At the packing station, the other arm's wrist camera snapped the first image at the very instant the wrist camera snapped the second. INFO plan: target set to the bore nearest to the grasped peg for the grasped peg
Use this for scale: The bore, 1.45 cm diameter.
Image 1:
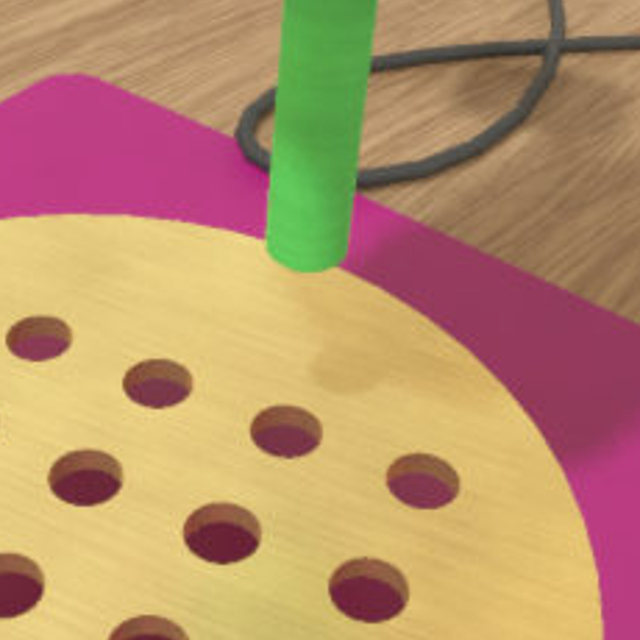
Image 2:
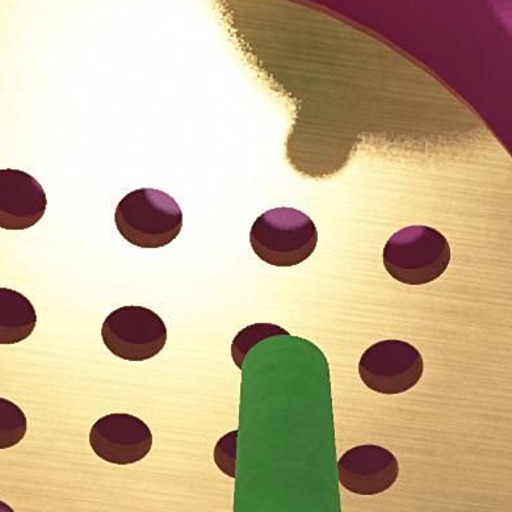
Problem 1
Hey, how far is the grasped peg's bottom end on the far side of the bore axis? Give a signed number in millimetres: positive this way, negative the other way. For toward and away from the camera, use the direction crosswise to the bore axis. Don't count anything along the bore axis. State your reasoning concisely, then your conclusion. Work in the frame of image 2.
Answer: Image 2: tip at [285, 367], bore at [283, 237]
Image 1: tip at [306, 251], bore at [286, 431]
Let g be the gap along the axis, d the offset away from image 2's camera, and s the offset to the right in image 2
s ≈ 0.1 mm
In image 2 it looks 20.5 mm out along the axis: 0.52 g + 0.85 d = 20.5
In image 1 it looks 31.3 mm out along the axis: 0.69 g - 0.71 d - 0.14 s = 31.3
Solving: g = 43.1 mm, d = -2.2 mm
=> -2.2
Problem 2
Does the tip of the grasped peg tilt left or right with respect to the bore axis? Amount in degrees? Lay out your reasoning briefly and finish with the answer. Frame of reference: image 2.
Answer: Tip at [285, 367]
20 mm back along its center line: [286, 465]
If it were straight, that would be at [286, 465]
The difference has a component of 0.0 px right
At about 7.15 px/mm, that's 0.0 / 7.15 = 0.0 mm
Its rear end leans asin(0.0 / 20) = 0° that way
=> 0°
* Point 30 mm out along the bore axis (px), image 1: [297, 315]
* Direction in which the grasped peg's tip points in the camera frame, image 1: [-0.10, 0.75, 0.65]
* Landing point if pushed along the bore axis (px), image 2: [283, 227]
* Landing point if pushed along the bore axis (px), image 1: [289, 423]
